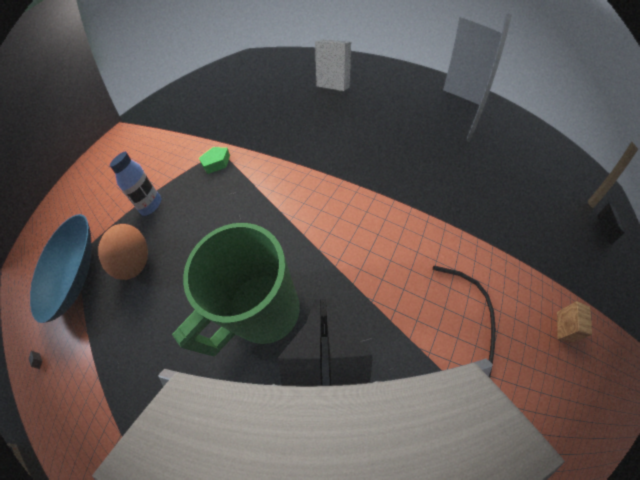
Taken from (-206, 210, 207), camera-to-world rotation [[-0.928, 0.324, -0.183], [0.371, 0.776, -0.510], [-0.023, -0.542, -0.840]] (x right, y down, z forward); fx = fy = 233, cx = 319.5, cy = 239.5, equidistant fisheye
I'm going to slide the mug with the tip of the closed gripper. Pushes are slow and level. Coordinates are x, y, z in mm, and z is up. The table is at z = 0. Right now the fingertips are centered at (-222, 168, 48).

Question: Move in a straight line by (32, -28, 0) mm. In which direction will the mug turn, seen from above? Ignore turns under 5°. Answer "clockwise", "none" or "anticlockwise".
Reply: anticlockwise

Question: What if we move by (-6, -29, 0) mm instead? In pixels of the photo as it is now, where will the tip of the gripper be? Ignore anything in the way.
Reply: (316, 271)

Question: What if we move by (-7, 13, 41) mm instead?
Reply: (344, 303)

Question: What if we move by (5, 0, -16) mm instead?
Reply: (317, 316)
